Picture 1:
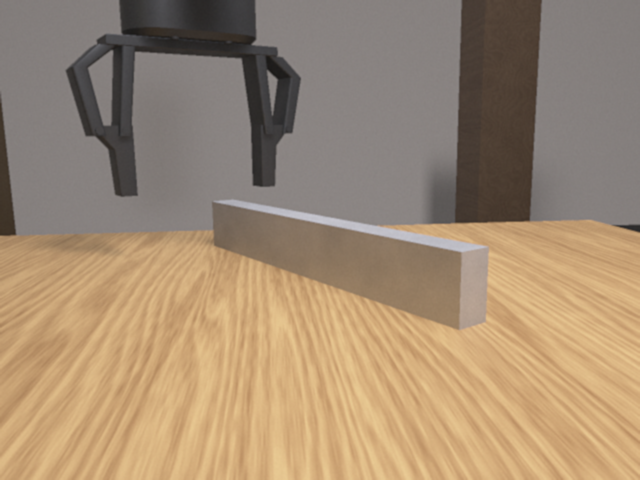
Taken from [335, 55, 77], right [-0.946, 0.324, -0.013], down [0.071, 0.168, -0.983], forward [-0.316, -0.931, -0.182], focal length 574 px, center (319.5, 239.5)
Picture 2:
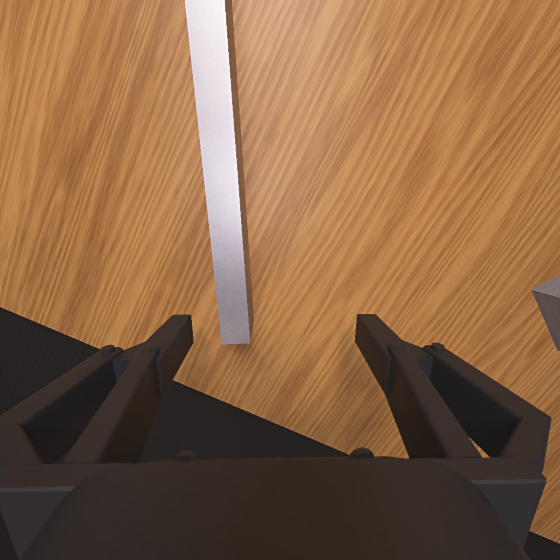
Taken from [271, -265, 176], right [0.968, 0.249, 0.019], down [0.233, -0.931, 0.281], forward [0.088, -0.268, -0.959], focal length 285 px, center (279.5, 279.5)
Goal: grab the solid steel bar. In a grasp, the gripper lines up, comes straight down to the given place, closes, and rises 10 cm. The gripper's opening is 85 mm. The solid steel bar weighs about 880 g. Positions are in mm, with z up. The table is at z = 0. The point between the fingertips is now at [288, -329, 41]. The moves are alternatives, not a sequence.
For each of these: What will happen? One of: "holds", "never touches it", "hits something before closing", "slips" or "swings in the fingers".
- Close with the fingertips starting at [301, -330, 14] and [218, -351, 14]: swings in the fingers
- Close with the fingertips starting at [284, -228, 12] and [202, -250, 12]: holds
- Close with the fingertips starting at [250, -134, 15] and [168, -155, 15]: swings in the fingers
